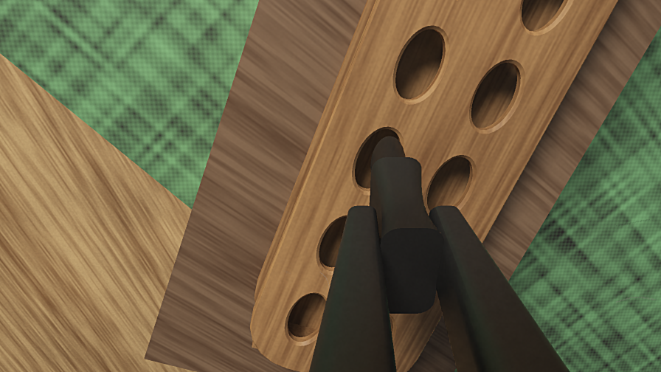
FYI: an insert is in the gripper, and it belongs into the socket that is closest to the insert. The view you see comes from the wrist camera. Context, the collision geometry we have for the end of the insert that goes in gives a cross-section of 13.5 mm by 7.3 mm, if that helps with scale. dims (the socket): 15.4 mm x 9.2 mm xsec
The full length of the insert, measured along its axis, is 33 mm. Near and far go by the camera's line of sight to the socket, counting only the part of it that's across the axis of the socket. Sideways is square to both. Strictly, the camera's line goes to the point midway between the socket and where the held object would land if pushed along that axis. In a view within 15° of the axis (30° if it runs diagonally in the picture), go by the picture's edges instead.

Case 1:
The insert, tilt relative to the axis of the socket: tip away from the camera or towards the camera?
Towards
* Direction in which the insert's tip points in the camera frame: [0.00, -0.54, 0.84]
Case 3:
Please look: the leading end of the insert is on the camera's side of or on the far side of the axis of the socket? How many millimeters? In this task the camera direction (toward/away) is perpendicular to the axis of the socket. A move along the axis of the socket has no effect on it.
Camera's side, 0.7 mm
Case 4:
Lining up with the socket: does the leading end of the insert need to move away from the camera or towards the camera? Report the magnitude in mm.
Away, 0.7 mm
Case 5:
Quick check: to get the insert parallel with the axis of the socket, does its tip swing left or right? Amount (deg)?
Left, 9.2°
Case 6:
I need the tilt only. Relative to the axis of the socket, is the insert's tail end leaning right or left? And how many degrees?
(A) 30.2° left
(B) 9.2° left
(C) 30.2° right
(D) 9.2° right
B
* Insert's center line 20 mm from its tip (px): (398, 220)
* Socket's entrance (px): (378, 161)
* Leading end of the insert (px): (387, 163)
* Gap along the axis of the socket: 5.0 mm
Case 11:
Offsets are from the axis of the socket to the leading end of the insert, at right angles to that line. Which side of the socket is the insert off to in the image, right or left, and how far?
Right, 1.7 mm
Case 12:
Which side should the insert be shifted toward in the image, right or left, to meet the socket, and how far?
Left, 1.7 mm
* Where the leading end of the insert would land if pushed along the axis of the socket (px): (383, 155)
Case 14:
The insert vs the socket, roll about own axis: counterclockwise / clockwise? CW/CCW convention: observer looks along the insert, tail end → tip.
Counterclockwise
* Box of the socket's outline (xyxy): [355, 129, 401, 192]
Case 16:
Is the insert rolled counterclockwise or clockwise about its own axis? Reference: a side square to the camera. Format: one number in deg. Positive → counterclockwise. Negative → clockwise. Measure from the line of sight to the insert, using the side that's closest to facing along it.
-12.9
